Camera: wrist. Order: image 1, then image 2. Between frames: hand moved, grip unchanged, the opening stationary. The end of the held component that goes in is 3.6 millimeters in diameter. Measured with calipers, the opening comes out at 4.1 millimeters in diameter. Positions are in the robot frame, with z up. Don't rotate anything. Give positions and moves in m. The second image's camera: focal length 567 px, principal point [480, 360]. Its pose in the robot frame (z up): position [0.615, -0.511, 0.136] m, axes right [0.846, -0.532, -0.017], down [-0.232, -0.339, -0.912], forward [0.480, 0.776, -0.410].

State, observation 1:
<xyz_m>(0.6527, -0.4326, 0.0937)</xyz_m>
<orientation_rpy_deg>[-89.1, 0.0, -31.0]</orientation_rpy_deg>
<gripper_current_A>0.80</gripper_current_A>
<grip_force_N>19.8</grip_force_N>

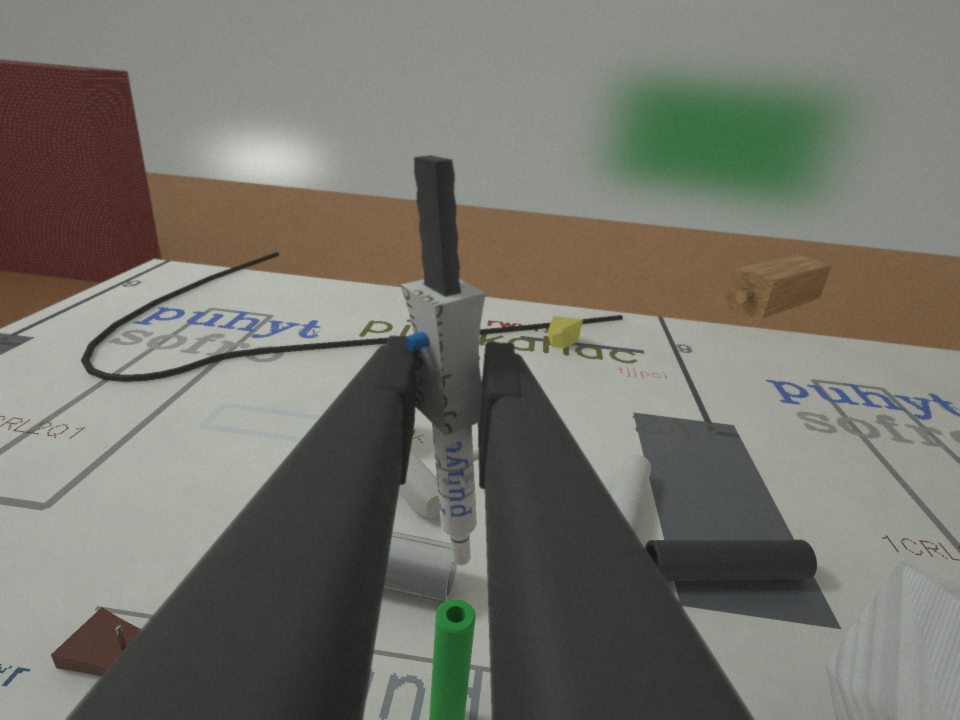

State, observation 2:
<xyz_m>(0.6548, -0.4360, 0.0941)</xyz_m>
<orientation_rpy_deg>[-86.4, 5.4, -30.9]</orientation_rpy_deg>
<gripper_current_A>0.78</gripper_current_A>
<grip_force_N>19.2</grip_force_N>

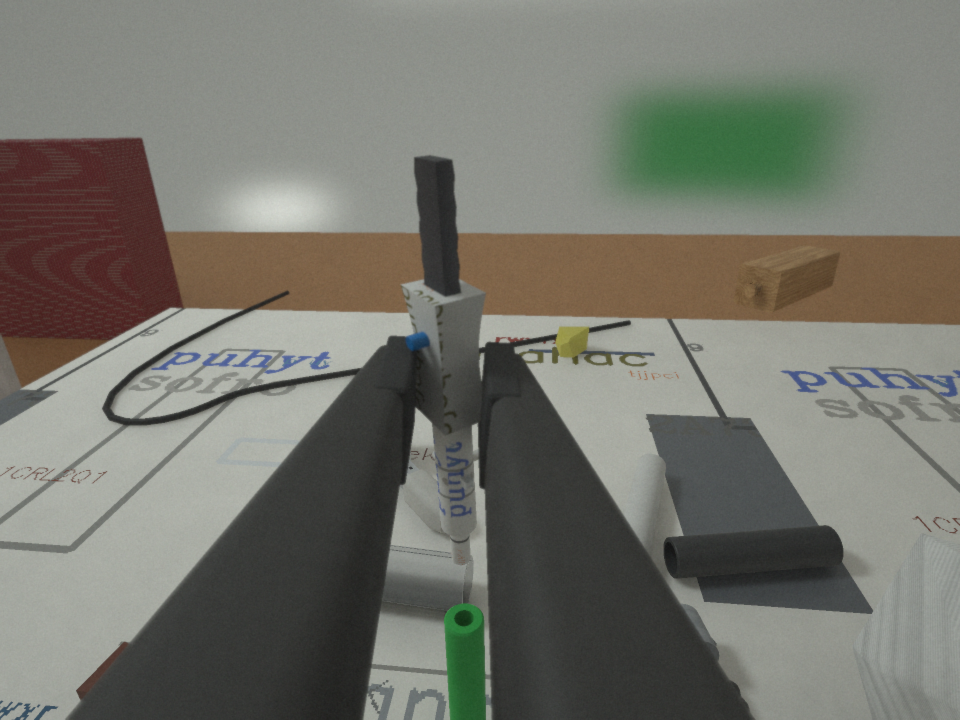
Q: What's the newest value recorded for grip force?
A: 19.2 N
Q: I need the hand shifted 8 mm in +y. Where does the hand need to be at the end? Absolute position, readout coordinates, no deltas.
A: (0.6548, -0.4280, 0.0941)
